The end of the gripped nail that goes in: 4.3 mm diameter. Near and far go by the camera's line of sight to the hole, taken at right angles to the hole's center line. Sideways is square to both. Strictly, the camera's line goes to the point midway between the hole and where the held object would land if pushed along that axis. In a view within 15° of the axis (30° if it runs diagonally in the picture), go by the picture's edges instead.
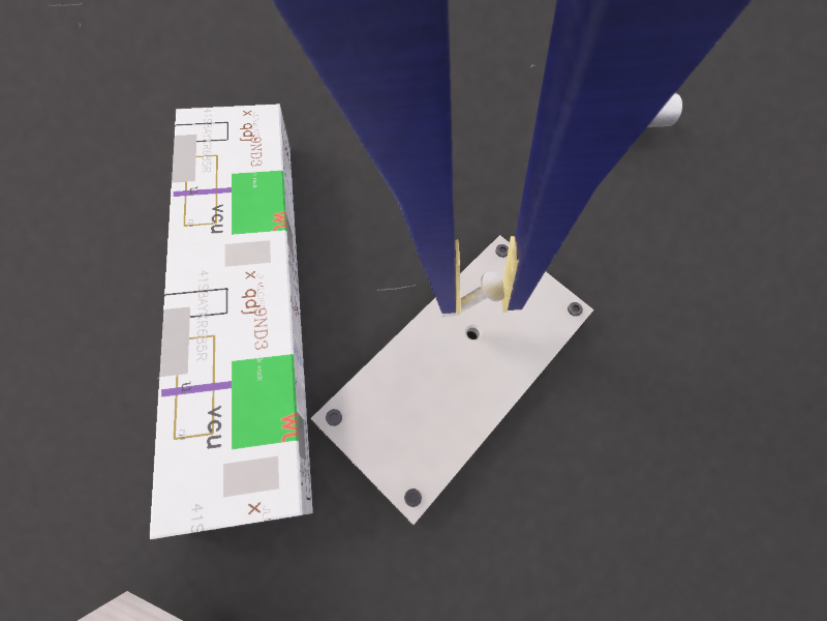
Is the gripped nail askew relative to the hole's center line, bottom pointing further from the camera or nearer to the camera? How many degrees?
15° nearer
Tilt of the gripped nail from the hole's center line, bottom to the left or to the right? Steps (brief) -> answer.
Bottom at (442,316)
20 mm back along its center line: (480,294)
If it were straight, that would be at (451,291)
The difference has a component of 26.8 px to the right
At about 3.24 px/mm, that's 26.8 / 3.24 = 8.3 mm
Its tail end leans asin(8.3 / 20) = 25° that way, so its bottom points to the left
Answer: left
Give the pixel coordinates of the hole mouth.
(473,332)
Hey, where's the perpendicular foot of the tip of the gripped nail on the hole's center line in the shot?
(480,321)
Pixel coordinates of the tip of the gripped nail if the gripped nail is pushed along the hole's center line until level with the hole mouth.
(438,327)
